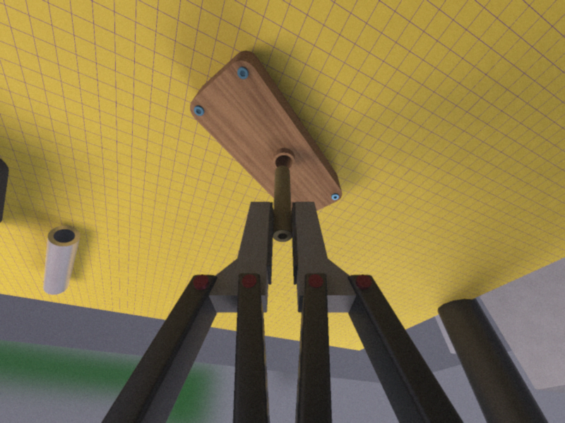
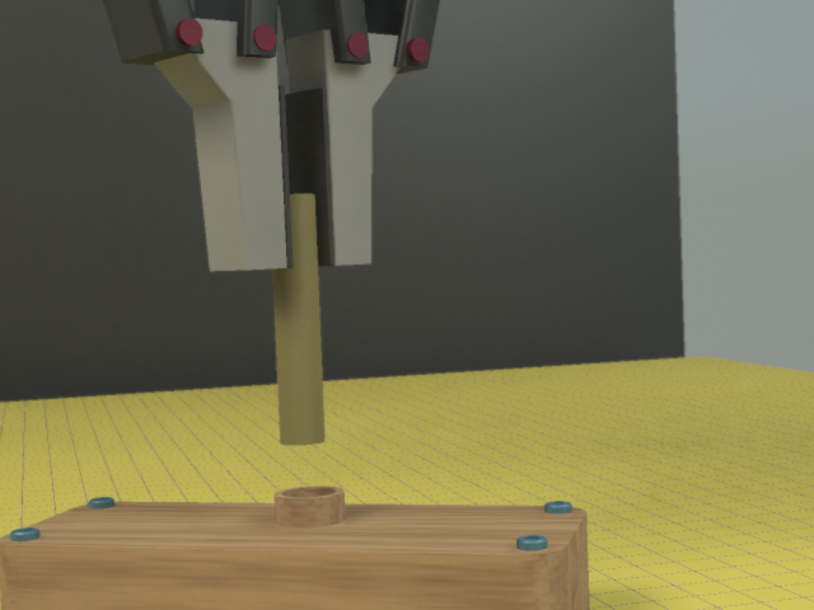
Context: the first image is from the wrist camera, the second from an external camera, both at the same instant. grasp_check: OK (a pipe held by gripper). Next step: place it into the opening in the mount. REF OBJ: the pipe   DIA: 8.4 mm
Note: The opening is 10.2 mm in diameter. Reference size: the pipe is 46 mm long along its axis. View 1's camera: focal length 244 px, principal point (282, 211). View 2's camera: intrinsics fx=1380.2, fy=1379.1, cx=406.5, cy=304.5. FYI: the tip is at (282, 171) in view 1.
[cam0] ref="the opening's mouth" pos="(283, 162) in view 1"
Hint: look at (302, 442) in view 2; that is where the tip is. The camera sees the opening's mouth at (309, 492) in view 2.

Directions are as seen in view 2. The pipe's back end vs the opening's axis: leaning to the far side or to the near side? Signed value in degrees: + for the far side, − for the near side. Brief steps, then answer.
If it were straight, the pipe would be seen about 82° from end-on
It's seen about 82° from end-on
Its back end leans 82 - 82 = 0°
Answer: 0

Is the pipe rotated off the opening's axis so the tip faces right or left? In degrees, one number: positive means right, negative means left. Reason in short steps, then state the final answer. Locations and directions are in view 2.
Tip at (302, 442)
30 mm back along its center line: (295, 281)
If it were straight, that would be at (295, 281)
The difference has a component of 0.1 px right
At about 5.4 px/mm, that's 0.1 / 5.4 = 0.0 mm
Its back end leans asin(0.0 / 30) = 0° that way
Answer: 0

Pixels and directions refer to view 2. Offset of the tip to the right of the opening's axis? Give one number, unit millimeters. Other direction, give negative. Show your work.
Tip at (302, 442), opening at (309, 492)
Gap along the axis ≈ 9.5 mm
Pushed straight in, it lands at (304, 492)
Its miss has a component of 4.4 px left
Scale that way ≈ 5.36 px/mm
Offset = 4.4 / 5.36 = 0.8 mm
Answer: -0.8
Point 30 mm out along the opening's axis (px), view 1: (284, 196)
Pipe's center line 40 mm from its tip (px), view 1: (282, 225)
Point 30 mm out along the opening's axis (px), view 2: (302, 332)
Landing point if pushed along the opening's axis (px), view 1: (282, 162)
